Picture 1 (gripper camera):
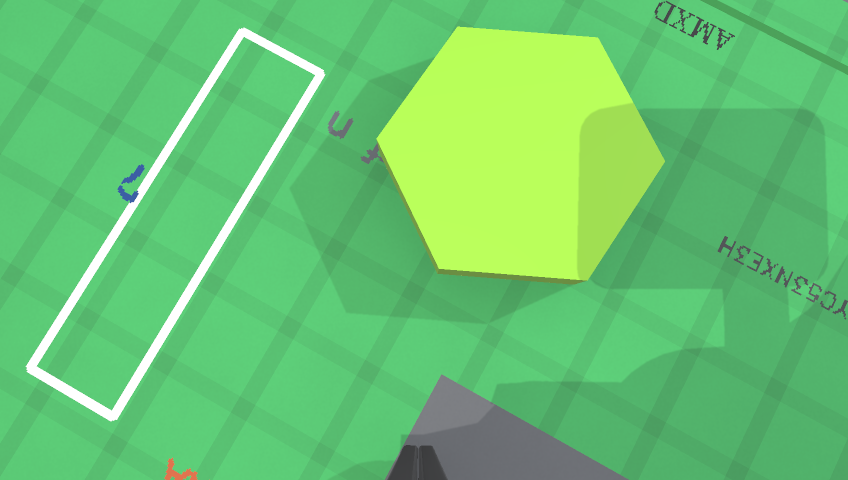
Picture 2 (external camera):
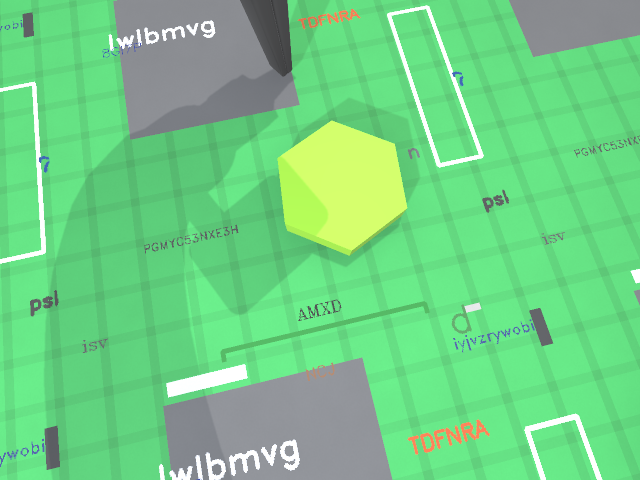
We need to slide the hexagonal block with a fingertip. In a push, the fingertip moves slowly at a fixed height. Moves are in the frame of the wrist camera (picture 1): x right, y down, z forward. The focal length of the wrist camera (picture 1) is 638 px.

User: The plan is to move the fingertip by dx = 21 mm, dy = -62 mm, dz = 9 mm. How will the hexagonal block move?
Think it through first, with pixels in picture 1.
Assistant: The push goes from (417, 469) to (498, 222).
In picture 1, it goes mostly up.
The center of mass is at (516, 157).
The push's line passes through the center of mass.
Pushing up, through the center of mass, slides it with almost no turn.
Answer: It slides along with almost no turn.

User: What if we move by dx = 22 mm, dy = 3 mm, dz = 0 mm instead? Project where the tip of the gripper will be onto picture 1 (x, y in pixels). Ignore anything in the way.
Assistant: (507, 479)
